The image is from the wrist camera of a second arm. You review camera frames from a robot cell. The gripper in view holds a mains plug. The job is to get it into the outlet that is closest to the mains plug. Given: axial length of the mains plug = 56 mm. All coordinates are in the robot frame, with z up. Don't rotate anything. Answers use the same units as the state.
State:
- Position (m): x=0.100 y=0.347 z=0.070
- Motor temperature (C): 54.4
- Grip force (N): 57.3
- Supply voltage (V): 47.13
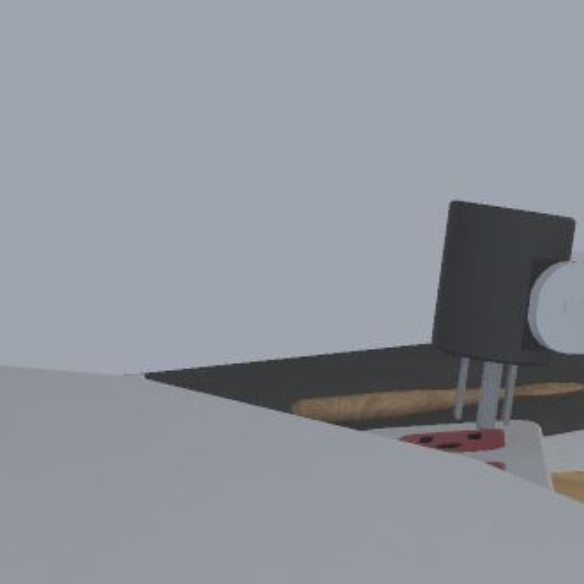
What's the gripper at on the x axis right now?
0.100
